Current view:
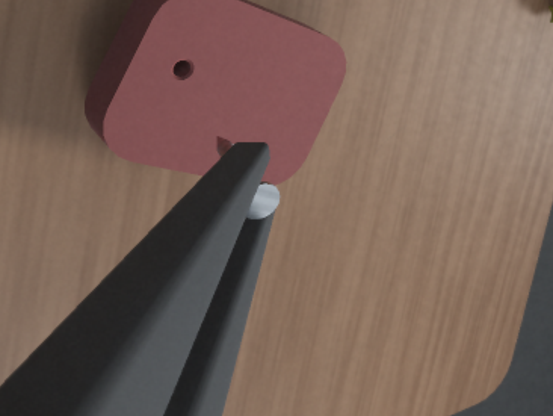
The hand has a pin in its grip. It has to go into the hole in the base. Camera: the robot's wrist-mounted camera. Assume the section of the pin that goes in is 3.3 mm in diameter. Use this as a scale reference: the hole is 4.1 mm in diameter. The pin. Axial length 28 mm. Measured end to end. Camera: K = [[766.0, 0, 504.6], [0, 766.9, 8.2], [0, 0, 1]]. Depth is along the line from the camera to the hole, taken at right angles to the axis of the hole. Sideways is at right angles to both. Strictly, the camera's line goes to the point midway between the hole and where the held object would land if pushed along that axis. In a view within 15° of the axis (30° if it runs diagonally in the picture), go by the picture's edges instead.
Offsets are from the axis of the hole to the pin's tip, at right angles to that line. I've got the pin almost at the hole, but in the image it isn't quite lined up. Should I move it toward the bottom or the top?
top

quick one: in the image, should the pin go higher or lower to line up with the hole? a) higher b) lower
a

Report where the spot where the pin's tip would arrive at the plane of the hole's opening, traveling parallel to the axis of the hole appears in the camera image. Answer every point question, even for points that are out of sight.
[172, 97]

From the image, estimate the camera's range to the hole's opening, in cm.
19.5 cm

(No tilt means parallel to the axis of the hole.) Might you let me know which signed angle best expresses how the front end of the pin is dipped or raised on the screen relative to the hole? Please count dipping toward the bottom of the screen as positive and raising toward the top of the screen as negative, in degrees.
-7°

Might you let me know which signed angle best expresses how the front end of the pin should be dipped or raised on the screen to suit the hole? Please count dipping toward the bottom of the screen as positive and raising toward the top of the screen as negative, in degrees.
+7°

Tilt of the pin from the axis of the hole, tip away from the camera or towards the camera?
Away

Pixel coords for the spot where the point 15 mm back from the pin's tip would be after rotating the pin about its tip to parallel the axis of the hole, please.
[250, 165]

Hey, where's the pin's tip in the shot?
[217, 137]

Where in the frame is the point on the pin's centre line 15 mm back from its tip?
[239, 170]

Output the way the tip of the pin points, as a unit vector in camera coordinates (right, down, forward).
[-0.57, -0.31, 0.76]
